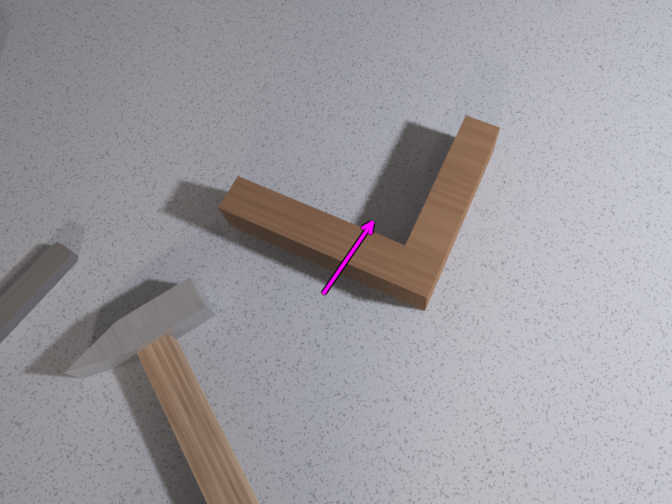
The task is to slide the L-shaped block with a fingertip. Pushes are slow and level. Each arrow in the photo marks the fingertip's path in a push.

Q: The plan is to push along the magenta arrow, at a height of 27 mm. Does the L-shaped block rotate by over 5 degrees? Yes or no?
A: No
